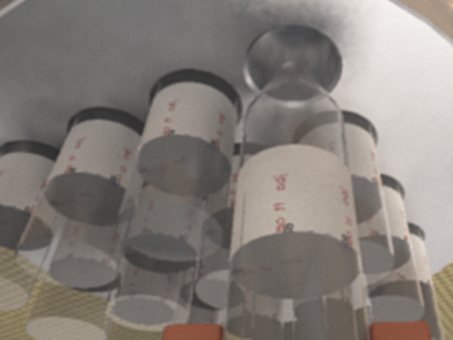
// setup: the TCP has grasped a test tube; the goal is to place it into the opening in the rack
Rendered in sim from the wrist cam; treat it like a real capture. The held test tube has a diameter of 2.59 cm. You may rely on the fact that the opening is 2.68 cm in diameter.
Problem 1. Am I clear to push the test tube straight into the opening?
Yes. It's lined up and straight, so slide it straight in.

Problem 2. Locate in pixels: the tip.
(292, 70)

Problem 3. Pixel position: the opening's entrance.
(292, 69)

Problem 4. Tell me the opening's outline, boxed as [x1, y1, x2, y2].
[247, 28, 338, 104]

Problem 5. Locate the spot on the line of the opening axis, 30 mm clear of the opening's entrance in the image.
(293, 141)

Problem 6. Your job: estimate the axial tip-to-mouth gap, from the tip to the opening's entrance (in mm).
1.2 mm

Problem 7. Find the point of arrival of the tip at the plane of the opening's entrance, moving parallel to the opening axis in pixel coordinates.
(292, 68)
